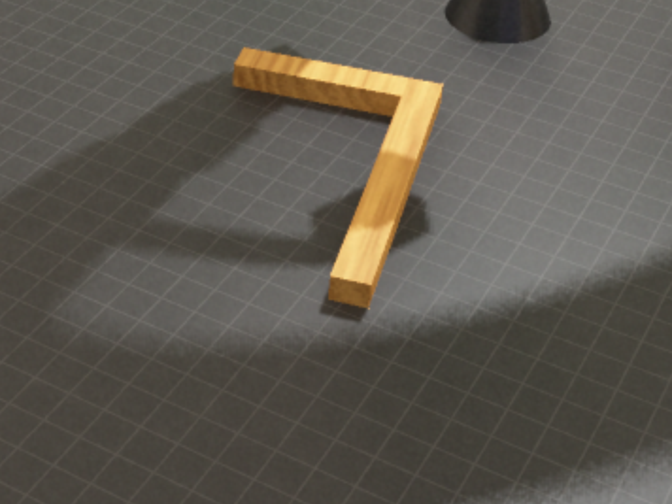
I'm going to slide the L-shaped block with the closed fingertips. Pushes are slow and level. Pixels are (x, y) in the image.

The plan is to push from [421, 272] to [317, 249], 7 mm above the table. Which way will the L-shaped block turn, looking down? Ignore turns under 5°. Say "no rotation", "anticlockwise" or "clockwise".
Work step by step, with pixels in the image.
In the image, it goes mostly left.
The center of mass is at [364, 145].
The push's line passes below the center of mass.
Pushing left, below the center of mass, turns it clockwise.
Answer: clockwise
